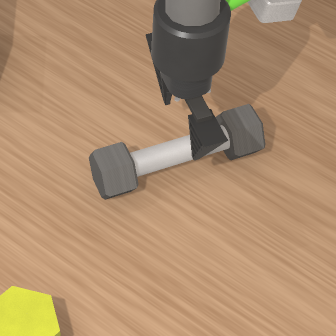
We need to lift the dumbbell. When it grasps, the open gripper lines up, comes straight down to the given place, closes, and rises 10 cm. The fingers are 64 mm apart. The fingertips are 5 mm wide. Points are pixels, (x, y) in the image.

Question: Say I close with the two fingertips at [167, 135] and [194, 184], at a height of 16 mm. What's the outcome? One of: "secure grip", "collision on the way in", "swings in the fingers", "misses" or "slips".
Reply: secure grip
